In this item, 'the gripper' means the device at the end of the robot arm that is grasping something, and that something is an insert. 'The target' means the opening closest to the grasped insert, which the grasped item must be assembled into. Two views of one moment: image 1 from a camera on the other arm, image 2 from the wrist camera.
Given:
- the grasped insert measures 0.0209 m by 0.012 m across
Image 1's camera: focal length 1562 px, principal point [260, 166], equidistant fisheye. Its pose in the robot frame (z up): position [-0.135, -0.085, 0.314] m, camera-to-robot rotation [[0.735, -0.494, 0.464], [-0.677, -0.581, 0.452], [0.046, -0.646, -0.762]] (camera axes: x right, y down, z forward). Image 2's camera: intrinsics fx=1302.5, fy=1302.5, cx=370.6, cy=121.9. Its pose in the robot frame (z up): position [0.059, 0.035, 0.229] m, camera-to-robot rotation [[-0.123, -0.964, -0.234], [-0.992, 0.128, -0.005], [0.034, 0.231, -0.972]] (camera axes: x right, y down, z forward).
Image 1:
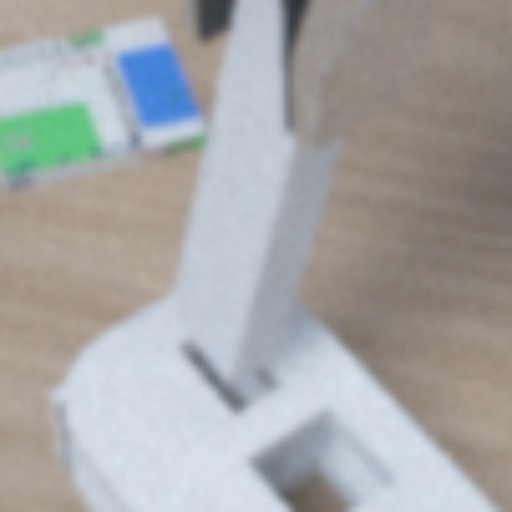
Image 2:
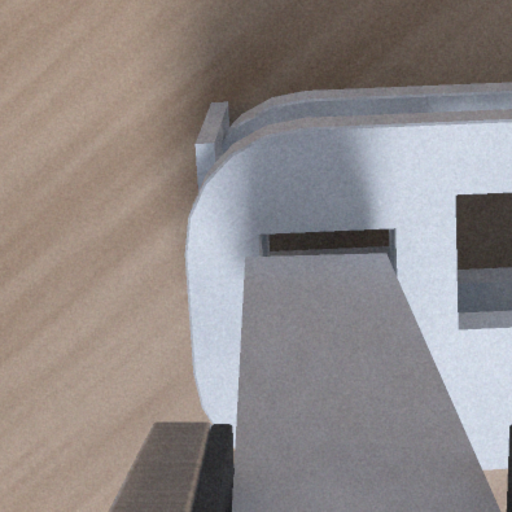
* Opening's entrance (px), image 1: [228, 366]
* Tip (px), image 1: [222, 335]
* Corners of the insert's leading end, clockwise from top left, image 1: [170, 311], [217, 289], [275, 360], [228, 384]
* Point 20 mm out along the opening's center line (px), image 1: [231, 312]
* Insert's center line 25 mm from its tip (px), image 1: [242, 261]
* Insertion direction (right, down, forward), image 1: [-0.05, 0.65, 0.76]
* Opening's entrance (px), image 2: [328, 268]
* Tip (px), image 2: [316, 294]
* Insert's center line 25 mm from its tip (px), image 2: [324, 342]
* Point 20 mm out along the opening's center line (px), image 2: [329, 317]
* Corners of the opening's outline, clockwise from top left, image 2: [258, 234], [395, 228], [398, 303], [262, 309]
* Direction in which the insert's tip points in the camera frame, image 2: [-0.08, -0.12, 0.99]
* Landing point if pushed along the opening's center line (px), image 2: [317, 272]
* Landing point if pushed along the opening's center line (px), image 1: [221, 361]

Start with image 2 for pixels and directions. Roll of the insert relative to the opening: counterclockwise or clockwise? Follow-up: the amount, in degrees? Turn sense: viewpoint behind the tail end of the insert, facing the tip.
2° clockwise

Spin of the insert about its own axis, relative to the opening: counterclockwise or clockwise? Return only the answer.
Clockwise

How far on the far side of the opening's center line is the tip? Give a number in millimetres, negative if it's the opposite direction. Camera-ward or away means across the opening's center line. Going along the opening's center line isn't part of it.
1

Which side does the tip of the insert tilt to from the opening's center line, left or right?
Left

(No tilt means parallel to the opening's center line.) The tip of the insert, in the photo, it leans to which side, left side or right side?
left

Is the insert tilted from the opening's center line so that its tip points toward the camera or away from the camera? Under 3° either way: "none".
Away

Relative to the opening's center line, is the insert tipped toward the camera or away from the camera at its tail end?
Toward
